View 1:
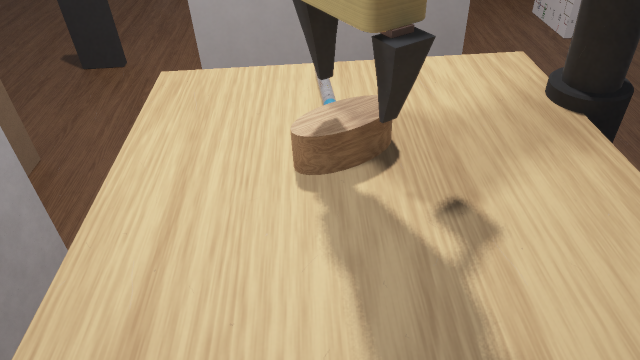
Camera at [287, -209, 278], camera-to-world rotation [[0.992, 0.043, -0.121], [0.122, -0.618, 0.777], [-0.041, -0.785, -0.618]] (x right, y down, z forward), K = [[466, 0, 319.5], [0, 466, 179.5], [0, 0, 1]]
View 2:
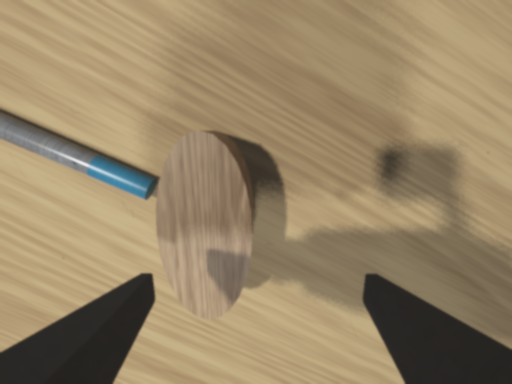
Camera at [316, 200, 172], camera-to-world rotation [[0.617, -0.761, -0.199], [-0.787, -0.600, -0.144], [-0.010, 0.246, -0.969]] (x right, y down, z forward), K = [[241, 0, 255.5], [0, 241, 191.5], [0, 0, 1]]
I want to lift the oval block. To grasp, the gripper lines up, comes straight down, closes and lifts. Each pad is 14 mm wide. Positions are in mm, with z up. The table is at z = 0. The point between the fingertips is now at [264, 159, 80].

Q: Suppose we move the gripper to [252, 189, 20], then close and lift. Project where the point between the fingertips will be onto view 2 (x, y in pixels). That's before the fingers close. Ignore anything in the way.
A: [212, 219]

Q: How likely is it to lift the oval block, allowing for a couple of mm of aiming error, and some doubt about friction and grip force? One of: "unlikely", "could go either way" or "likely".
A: likely
